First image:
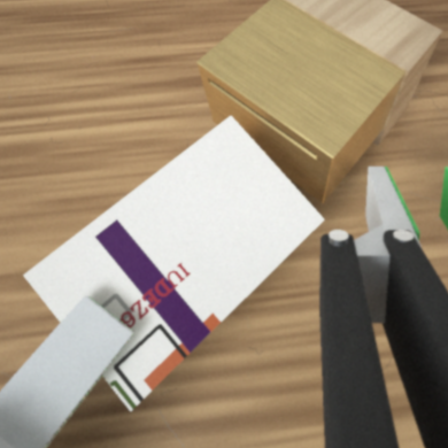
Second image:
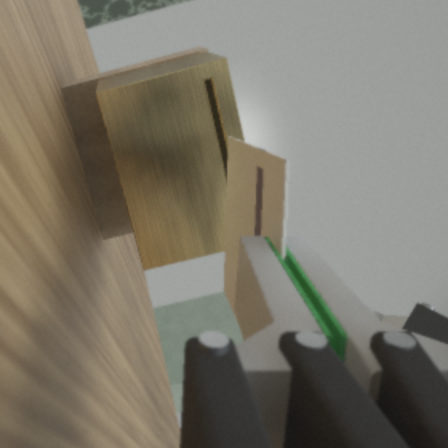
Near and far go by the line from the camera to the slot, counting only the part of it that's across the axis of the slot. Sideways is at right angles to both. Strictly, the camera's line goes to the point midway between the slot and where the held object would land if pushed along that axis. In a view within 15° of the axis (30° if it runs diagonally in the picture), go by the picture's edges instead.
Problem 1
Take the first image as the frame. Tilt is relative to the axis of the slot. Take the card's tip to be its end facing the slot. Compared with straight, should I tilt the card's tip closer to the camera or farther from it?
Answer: Farther from the camera.
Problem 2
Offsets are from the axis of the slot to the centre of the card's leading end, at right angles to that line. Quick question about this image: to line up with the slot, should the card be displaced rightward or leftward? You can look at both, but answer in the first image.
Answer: It should be displaced leftward.
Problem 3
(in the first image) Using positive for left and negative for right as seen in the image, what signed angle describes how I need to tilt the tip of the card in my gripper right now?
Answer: 6°
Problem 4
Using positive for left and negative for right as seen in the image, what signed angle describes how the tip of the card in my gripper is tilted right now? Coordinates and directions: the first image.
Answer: -6°
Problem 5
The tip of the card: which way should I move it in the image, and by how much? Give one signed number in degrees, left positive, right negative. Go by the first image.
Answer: 6°
